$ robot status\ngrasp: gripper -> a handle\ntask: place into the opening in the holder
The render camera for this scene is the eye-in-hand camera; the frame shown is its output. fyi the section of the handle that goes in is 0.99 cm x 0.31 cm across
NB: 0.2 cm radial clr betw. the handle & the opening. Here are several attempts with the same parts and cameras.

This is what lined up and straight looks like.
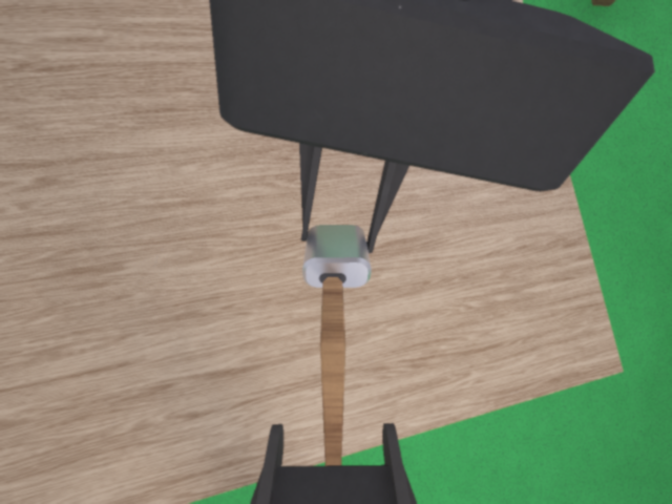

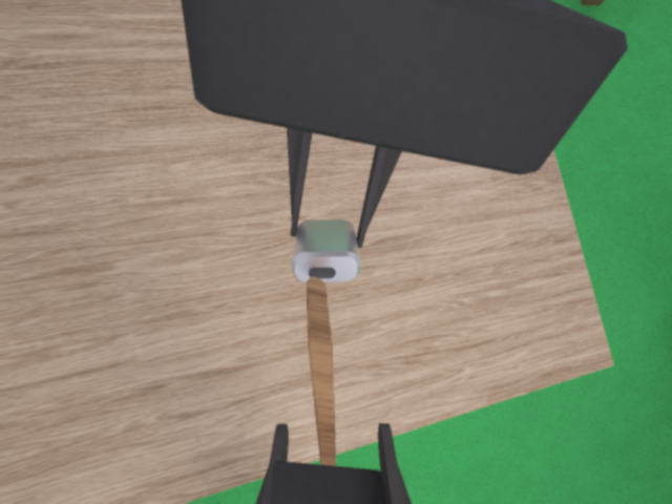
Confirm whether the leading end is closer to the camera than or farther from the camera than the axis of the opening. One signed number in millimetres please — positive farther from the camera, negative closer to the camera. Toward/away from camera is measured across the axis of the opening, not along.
2.9
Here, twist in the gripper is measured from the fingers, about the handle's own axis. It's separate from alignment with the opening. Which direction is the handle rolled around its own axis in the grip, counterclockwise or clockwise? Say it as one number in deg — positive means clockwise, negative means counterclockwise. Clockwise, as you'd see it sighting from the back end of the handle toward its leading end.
21
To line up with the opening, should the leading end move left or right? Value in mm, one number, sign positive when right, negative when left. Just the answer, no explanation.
3.0
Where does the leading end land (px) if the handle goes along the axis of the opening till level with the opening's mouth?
(315, 277)
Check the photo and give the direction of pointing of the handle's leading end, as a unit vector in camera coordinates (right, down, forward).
[-0.09, -0.53, 0.85]

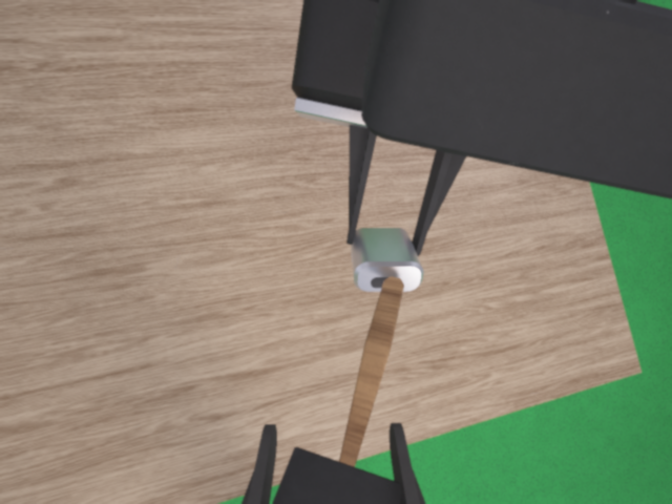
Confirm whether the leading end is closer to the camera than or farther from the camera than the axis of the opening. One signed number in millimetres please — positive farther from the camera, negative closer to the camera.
-1.7
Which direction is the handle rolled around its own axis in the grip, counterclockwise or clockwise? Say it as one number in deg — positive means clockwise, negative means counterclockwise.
0
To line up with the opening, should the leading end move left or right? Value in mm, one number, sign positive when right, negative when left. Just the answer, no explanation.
-5.4
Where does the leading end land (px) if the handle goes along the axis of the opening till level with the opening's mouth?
(394, 277)
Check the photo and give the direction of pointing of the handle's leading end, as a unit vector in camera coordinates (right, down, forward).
[0.30, -0.53, 0.79]

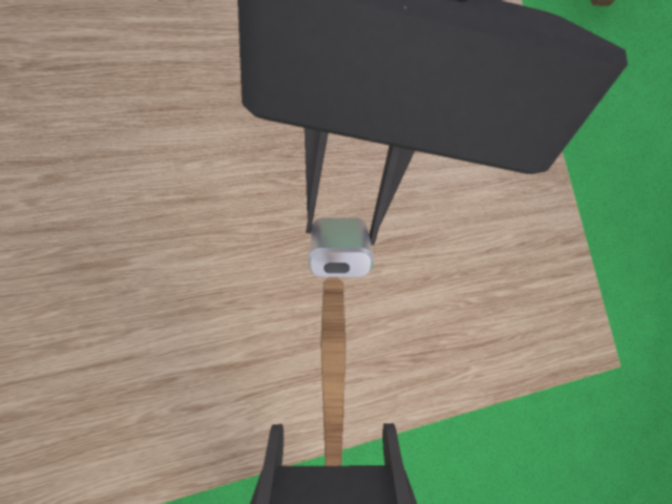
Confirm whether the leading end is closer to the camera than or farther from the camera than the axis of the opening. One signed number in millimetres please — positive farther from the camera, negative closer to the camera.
0.4
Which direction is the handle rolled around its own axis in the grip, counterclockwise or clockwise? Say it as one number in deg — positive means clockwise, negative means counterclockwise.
0
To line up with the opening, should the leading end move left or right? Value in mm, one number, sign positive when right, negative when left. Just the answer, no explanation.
1.8
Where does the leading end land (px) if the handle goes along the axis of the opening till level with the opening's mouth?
(333, 268)
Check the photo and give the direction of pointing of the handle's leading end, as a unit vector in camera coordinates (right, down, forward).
[-0.01, -0.53, 0.85]

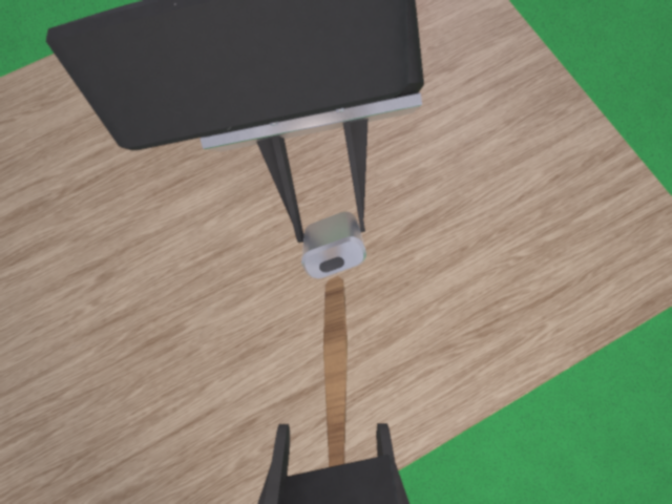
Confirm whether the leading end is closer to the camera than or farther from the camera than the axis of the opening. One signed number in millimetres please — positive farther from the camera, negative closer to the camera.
1.9
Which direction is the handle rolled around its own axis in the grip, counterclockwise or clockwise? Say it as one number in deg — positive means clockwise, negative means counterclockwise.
-22
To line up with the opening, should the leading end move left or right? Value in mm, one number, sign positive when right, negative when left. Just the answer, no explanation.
-0.8
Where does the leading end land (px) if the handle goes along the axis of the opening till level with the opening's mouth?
(333, 267)
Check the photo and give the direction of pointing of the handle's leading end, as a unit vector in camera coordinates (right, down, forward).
[-0.01, -0.53, 0.85]

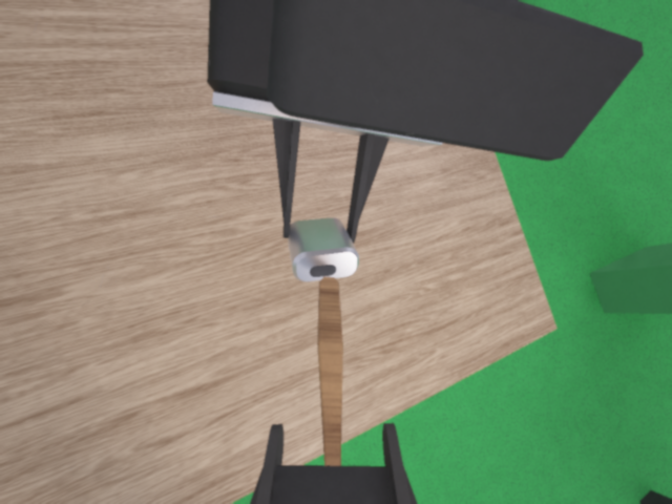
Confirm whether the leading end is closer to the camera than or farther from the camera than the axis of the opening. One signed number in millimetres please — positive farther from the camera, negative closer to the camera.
2.2
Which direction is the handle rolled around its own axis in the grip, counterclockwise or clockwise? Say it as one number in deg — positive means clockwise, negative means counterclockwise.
5
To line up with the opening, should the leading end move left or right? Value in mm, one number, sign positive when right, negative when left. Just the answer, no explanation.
-1.6
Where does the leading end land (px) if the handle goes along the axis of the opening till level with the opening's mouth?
(327, 273)
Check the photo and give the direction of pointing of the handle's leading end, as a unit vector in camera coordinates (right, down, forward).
[-0.03, -0.53, 0.85]

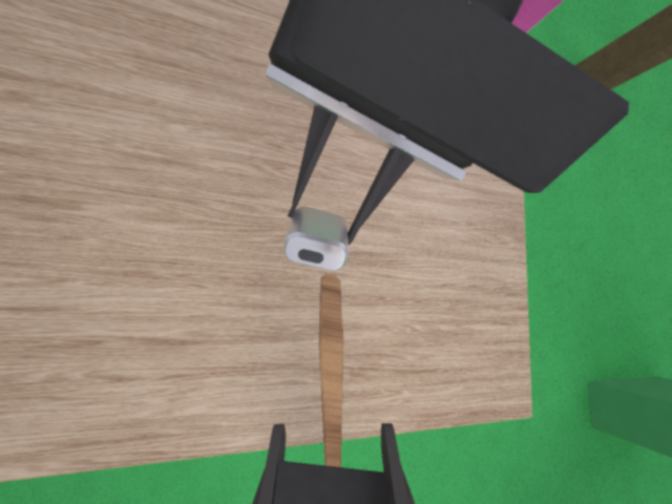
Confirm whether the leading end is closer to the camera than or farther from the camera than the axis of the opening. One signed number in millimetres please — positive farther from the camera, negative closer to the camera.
2.8
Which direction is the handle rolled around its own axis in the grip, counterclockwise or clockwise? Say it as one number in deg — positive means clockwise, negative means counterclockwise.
16
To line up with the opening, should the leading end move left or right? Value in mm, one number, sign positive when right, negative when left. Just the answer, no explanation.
-10.6
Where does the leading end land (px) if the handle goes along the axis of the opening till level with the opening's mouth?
(330, 262)
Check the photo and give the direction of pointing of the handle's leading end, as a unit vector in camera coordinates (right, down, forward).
[-0.02, -0.55, 0.83]

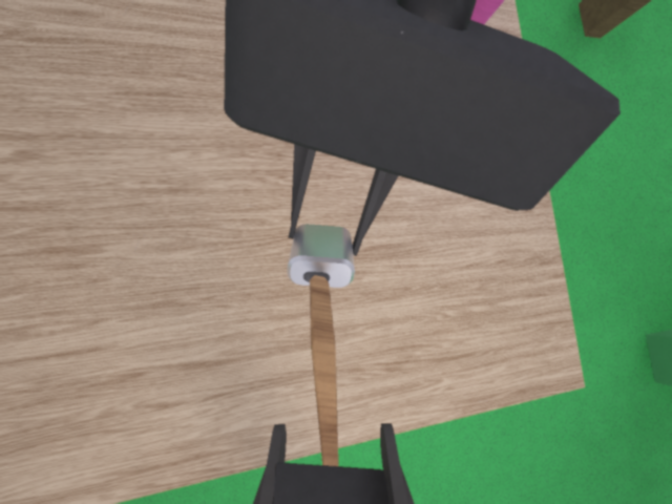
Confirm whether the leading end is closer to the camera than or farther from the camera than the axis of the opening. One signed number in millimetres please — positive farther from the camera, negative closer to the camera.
-2.4
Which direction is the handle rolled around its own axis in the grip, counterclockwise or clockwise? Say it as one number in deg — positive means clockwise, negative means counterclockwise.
18
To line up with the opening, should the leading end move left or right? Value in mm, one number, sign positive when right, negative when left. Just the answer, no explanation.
-1.3
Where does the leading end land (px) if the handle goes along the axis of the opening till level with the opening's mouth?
(319, 273)
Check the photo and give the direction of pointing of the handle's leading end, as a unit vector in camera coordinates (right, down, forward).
[-0.08, -0.54, 0.84]
